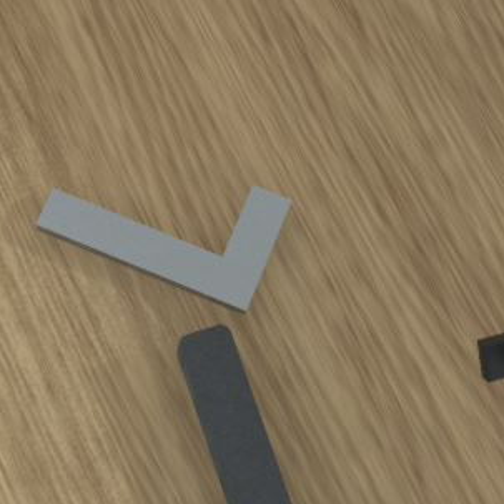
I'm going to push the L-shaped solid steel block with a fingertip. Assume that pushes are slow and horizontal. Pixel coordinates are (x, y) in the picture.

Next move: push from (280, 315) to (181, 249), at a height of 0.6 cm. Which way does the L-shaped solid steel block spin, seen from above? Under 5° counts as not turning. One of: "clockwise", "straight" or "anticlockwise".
straight
